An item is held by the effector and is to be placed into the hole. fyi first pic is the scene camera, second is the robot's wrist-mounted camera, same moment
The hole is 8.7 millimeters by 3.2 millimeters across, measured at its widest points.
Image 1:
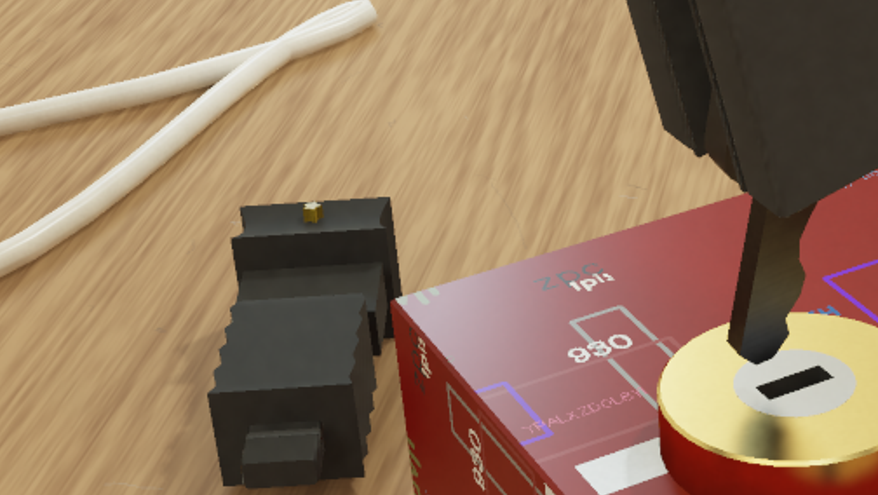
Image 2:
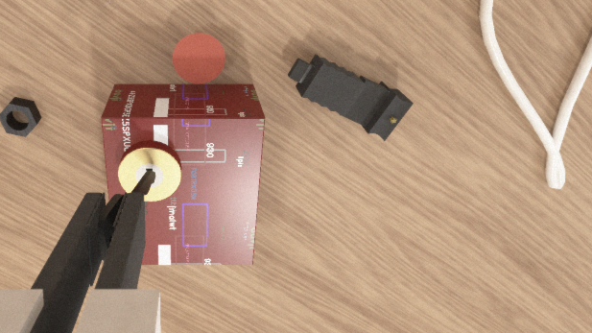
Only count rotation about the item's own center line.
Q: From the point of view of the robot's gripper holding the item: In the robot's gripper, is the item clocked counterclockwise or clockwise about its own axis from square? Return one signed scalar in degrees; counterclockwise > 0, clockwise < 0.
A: 6

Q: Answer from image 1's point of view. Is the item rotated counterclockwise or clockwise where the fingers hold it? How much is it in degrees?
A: 6° counterclockwise

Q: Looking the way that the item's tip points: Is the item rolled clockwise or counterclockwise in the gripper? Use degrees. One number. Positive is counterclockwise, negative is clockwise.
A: 6
